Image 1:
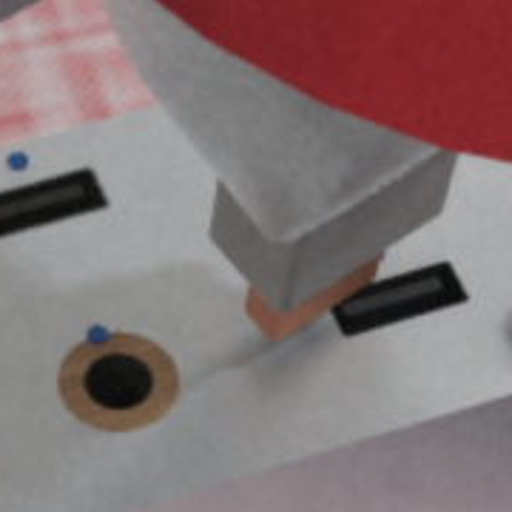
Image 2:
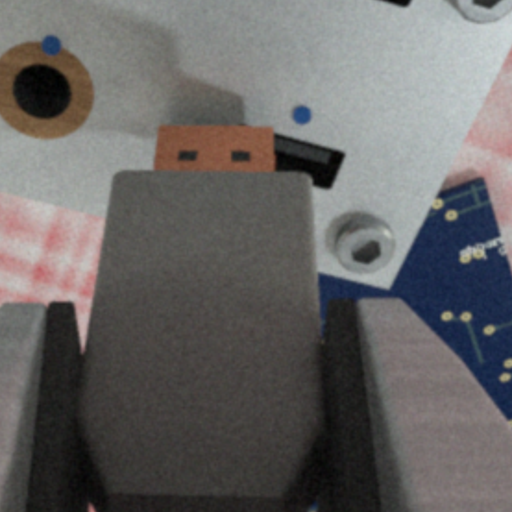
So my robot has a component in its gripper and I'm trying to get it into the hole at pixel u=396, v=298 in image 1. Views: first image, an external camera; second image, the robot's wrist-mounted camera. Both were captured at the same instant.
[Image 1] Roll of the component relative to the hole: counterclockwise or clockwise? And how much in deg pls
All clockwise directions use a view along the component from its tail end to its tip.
17° counterclockwise

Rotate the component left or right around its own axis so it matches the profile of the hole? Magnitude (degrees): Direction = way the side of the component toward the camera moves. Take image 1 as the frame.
17° left

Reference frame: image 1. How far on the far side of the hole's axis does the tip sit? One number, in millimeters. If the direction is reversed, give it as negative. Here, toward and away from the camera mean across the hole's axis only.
-3.2

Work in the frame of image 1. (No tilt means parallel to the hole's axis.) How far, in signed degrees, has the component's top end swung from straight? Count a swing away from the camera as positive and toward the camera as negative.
-6°
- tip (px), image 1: (310, 294)
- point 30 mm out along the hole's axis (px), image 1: (431, 84)
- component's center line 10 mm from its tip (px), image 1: (323, 236)
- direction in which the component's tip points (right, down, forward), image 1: [-0.04, 0.48, 0.88]
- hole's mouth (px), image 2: (285, 157)
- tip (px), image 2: (215, 143)
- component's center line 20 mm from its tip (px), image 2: (209, 266)
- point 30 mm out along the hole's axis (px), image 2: (305, 323)
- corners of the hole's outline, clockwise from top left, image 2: (238, 122), (347, 152), (330, 191), (224, 162)
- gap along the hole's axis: 3.1 mm
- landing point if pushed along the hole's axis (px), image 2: (215, 129)
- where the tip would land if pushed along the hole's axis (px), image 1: (307, 314)
